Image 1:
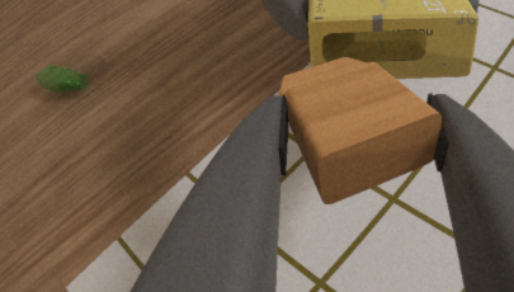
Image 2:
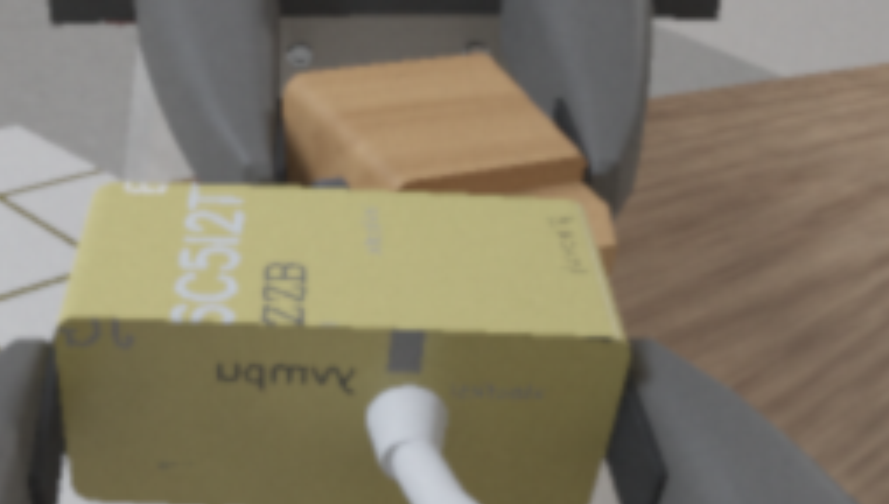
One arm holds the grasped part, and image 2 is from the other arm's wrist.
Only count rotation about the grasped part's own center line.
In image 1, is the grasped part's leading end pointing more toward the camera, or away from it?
Away
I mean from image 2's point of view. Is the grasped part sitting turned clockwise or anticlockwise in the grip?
Clockwise
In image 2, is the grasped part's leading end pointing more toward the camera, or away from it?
Toward
